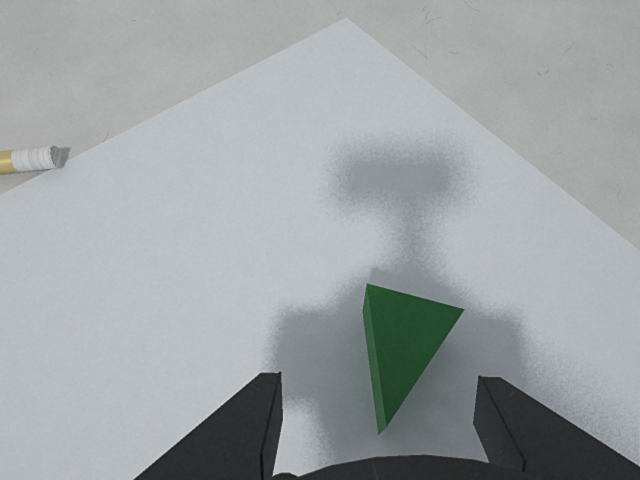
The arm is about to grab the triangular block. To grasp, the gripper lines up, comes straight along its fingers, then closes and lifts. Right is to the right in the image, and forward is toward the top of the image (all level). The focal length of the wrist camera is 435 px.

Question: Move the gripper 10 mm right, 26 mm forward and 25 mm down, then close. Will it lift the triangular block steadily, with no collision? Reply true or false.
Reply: true

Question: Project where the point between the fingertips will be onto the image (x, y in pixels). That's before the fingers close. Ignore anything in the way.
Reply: (396, 328)

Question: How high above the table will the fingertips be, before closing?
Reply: 20 mm
